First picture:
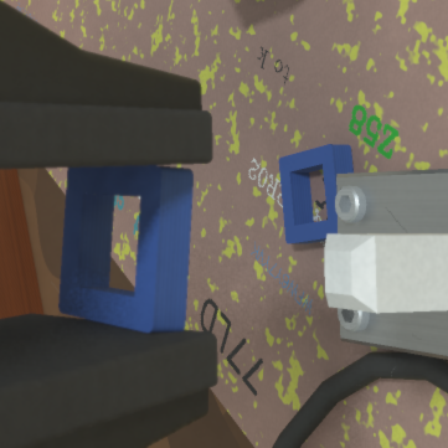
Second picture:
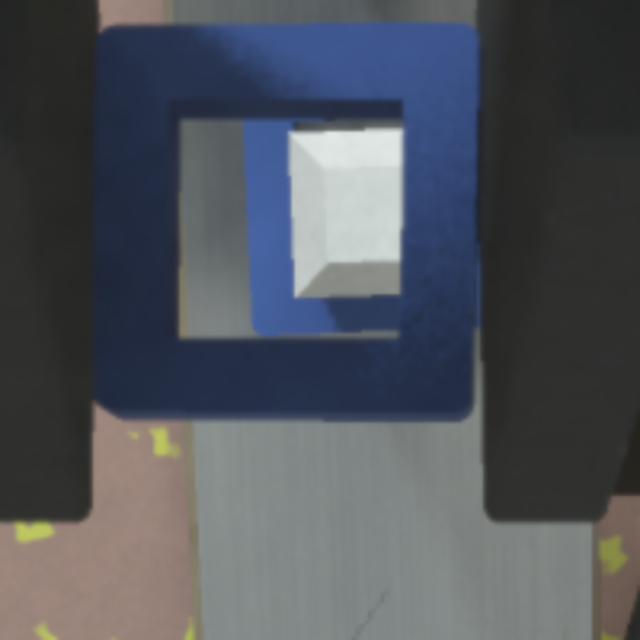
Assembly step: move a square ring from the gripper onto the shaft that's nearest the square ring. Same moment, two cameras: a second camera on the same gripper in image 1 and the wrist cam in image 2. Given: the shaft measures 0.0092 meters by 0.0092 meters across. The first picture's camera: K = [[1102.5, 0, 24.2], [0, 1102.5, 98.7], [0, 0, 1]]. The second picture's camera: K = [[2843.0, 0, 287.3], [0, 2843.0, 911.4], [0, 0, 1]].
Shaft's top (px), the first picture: (337, 272)
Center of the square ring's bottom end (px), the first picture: (140, 244)
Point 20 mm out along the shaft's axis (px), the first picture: (195, 275)
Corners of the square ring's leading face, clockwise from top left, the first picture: (99, 166), (196, 168), (186, 333), (90, 312)
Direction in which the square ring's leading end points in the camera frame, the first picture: [0.84, 0.11, 0.53]
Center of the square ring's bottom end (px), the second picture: (292, 235)
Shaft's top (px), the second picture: (371, 214)
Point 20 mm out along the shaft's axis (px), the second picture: (369, 224)
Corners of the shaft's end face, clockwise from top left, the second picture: (324, 168), (416, 164), (418, 259), (327, 262)
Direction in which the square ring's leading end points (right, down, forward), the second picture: [0.09, -0.08, 0.99]
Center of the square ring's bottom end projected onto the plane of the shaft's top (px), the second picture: (308, 218)
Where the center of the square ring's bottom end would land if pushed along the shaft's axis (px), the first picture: (336, 242)
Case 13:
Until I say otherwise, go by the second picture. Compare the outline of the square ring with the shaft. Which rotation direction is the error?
Clockwise
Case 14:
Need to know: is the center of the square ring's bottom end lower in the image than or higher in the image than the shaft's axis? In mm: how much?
0 mm
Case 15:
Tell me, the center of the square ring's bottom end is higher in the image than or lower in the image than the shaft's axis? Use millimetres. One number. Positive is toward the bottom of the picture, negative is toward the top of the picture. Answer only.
0
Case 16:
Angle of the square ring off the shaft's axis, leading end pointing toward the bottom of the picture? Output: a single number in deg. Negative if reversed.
+11
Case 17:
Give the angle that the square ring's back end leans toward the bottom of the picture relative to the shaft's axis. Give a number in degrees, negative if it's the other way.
-11
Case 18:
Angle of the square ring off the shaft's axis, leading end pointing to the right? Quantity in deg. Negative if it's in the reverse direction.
+3
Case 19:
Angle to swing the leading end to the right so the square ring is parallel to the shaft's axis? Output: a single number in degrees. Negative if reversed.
-3
